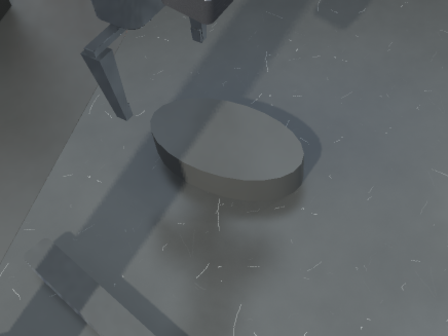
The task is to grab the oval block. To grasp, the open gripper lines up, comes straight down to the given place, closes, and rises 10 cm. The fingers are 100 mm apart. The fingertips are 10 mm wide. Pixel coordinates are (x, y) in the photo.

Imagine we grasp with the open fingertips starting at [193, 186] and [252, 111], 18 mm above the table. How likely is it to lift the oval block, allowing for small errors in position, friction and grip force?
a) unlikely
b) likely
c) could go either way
b
